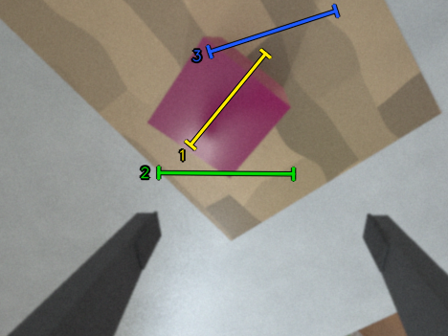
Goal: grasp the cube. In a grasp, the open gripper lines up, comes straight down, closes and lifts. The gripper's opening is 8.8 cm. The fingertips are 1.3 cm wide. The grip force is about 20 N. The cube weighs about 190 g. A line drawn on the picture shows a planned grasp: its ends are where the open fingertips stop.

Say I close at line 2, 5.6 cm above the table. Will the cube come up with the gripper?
No.
